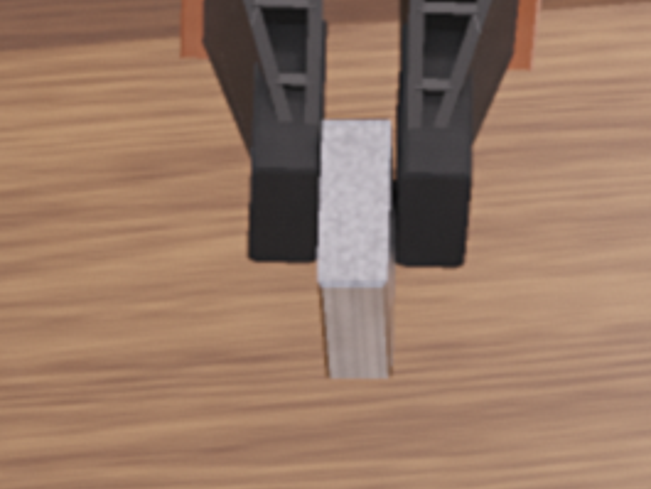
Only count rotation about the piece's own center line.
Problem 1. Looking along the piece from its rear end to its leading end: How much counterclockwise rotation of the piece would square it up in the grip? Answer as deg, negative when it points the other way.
+5
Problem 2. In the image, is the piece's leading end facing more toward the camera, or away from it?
Toward
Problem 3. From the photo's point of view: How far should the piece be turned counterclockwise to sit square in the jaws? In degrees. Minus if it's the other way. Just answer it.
-5
